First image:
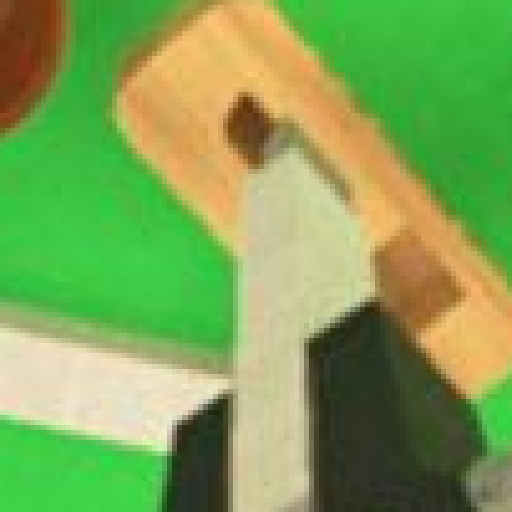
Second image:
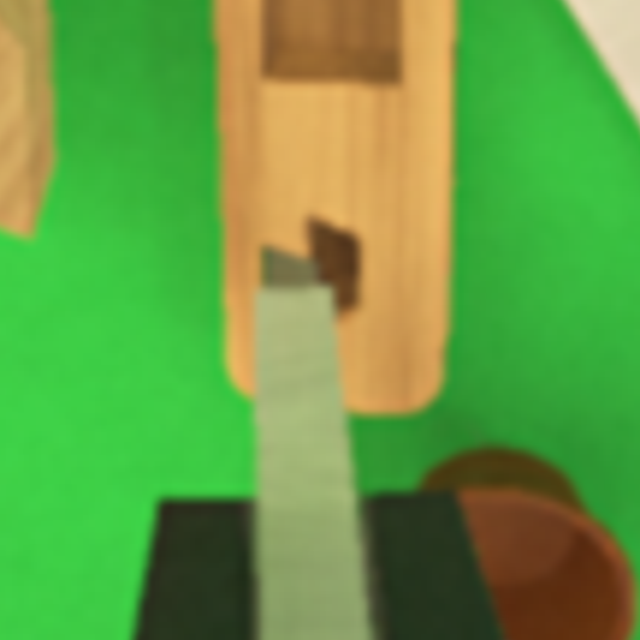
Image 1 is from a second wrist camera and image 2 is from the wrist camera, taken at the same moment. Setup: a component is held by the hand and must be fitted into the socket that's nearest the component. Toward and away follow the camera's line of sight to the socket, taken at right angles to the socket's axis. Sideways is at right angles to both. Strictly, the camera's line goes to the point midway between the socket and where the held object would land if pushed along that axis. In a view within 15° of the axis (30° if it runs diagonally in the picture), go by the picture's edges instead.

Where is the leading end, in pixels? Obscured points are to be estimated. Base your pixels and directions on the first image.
(302, 161)
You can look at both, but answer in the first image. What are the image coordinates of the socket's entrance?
(261, 142)
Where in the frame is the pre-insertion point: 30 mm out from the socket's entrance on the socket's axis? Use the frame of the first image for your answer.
(288, 216)
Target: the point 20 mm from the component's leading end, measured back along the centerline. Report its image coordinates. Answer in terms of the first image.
(306, 226)
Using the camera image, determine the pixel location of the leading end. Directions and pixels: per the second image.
(289, 296)
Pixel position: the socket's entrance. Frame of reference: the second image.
(332, 274)
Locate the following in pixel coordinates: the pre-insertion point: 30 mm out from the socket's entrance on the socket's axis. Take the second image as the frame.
(305, 384)
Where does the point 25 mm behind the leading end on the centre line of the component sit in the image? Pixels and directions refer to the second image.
(295, 394)
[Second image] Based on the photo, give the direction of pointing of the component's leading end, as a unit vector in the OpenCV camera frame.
[0.00, -0.35, 0.94]
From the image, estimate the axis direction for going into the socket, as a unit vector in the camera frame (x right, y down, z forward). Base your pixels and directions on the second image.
[0.17, -0.35, 0.92]
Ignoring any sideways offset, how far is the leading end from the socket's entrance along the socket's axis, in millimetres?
11.7 mm
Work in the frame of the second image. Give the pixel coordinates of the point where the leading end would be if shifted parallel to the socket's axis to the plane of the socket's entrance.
(301, 257)
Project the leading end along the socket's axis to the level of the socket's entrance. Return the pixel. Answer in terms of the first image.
(291, 135)
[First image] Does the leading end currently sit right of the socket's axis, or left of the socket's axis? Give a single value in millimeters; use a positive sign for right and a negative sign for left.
5.1
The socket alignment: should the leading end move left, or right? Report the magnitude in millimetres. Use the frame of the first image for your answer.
5.1 mm left
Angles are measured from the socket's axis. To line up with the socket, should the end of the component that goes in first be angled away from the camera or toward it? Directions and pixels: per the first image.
away
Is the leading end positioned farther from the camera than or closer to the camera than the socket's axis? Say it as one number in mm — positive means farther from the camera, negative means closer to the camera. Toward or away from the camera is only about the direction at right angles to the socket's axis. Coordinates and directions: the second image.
-1.3
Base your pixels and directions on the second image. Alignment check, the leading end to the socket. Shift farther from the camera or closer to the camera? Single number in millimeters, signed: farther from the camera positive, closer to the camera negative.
1.3
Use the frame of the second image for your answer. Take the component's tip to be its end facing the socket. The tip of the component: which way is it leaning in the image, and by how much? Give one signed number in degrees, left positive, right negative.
9°
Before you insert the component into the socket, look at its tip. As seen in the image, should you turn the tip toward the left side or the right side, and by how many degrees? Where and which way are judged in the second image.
The right side, 9 degrees
